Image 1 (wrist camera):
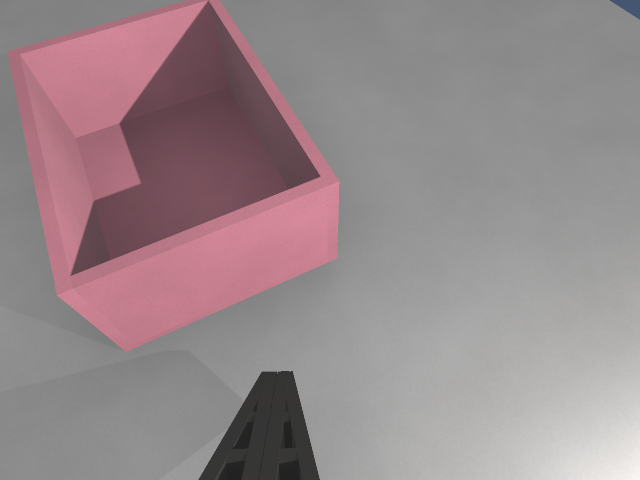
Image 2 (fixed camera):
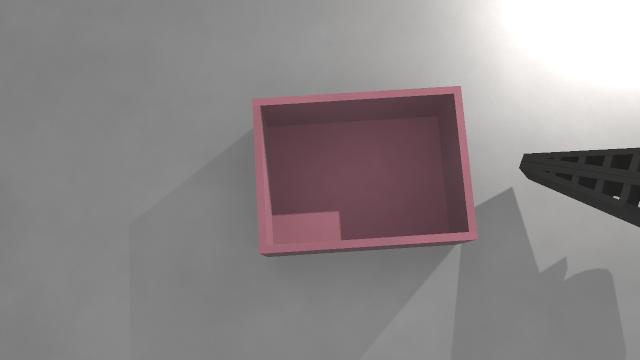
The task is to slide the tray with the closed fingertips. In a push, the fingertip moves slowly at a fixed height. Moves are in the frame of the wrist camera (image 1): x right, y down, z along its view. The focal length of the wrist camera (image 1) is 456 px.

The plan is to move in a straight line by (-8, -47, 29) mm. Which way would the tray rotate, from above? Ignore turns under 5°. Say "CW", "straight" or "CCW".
CCW

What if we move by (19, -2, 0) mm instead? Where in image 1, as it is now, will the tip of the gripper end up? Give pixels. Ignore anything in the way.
(345, 390)

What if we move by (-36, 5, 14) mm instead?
(168, 397)

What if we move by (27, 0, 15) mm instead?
(367, 380)
